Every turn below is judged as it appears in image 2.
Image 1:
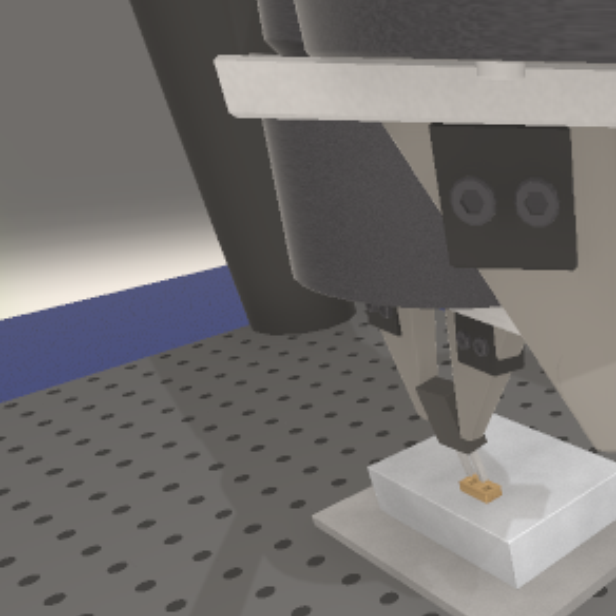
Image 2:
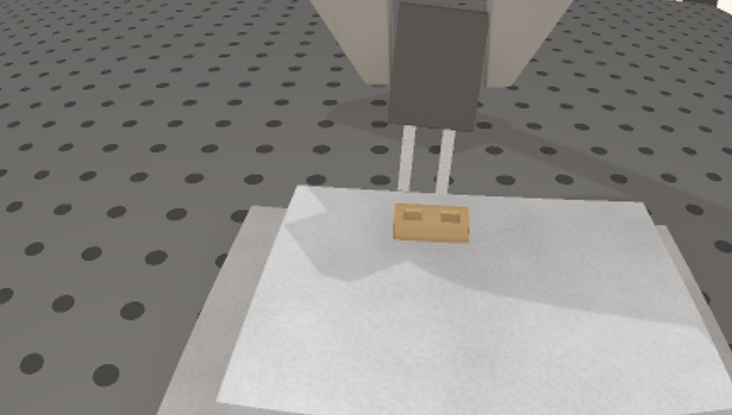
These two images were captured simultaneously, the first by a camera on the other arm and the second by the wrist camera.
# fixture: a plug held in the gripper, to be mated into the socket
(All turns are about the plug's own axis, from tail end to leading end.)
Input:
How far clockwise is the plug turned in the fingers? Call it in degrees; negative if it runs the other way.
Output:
-1
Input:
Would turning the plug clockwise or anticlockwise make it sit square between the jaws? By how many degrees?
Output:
1 degree clockwise
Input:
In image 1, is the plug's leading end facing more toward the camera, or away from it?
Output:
Away
